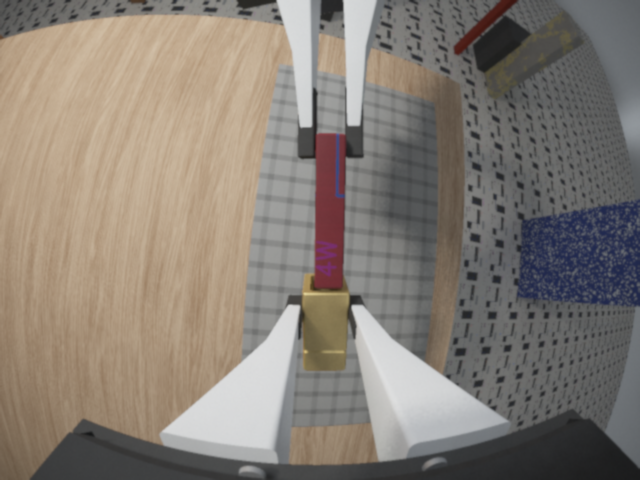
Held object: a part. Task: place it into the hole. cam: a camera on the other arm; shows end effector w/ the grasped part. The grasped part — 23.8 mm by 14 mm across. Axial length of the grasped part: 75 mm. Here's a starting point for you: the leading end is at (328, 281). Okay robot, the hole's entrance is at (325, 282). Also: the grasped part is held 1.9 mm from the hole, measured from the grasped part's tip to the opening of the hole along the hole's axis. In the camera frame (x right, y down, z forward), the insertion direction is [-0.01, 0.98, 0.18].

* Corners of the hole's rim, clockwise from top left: (310, 275), (338, 275), (342, 291), (309, 291)
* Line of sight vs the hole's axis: 71°
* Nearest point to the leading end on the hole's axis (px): (325, 279)
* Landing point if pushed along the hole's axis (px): (328, 285)
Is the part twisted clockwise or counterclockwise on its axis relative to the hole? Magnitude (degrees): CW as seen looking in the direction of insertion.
2° clockwise
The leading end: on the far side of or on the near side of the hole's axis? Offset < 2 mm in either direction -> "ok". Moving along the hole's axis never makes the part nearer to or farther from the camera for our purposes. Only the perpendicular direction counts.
Near side
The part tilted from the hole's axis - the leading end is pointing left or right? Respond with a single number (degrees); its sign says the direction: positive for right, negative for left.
0
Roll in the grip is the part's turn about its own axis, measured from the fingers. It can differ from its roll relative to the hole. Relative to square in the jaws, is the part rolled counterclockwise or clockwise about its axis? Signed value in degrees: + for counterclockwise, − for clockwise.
10
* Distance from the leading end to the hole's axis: 4.3 mm
